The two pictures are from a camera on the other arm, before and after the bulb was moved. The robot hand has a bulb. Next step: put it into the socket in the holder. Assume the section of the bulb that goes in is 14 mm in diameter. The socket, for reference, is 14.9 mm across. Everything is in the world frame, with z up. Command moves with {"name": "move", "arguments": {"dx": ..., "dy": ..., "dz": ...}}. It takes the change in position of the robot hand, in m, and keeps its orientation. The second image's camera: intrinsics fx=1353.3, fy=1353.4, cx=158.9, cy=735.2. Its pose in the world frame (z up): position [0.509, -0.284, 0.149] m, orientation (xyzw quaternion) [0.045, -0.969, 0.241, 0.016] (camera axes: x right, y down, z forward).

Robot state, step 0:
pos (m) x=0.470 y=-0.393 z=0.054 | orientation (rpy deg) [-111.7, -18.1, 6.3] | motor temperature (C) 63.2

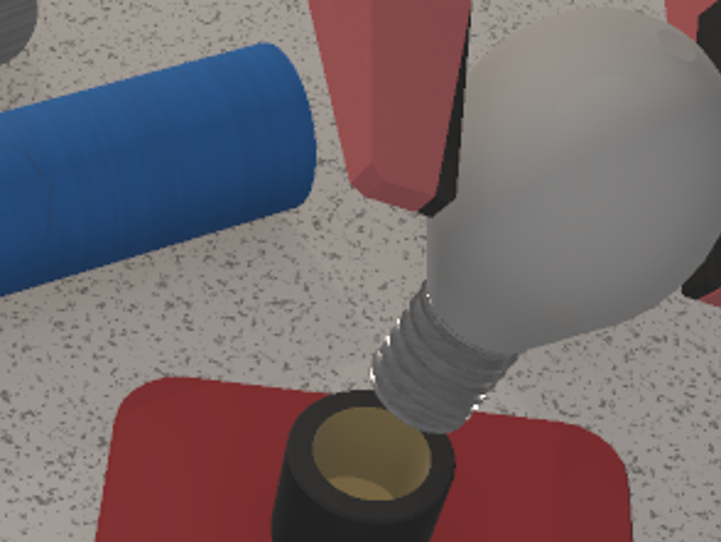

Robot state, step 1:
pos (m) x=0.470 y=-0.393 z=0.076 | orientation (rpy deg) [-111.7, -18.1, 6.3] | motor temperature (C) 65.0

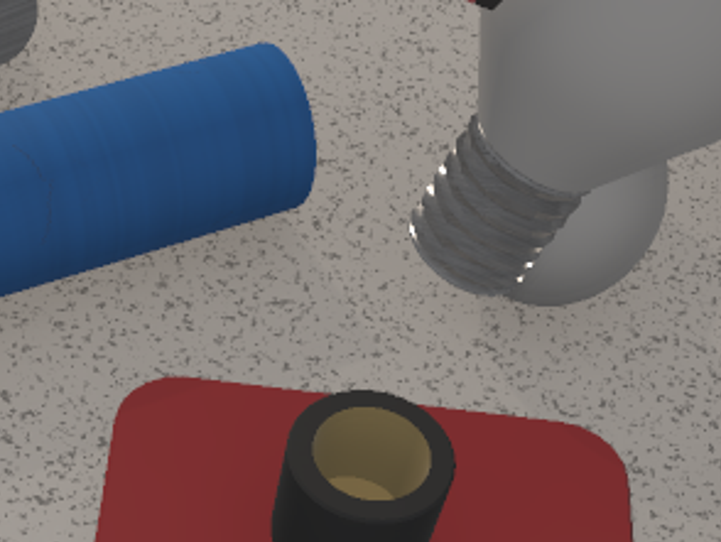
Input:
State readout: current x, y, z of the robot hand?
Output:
x=0.470 y=-0.393 z=0.076
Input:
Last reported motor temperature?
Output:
65.0 C
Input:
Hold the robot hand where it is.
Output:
{"name": "move", "arguments": {"dx": 0.000, "dy": 0.000, "dz": 0.000}}
